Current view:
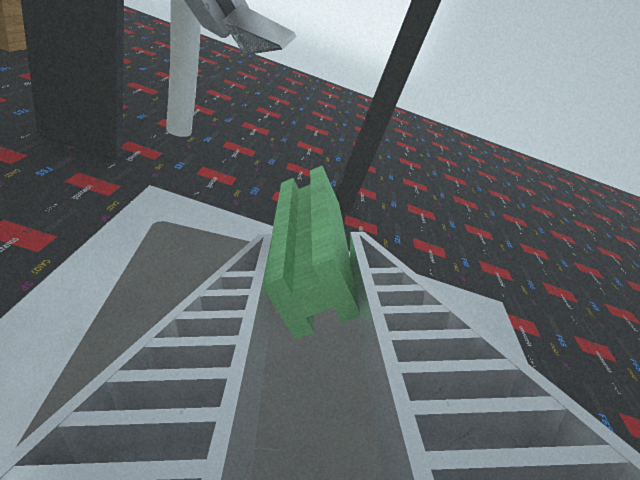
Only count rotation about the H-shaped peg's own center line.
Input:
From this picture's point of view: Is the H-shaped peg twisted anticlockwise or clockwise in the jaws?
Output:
Anticlockwise
